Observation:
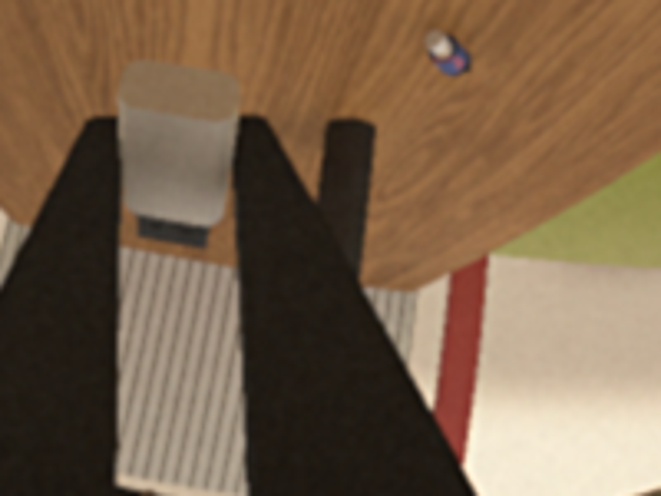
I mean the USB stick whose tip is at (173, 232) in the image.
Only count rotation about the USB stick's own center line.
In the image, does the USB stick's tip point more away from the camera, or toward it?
away

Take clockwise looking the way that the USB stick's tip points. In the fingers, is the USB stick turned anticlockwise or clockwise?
clockwise
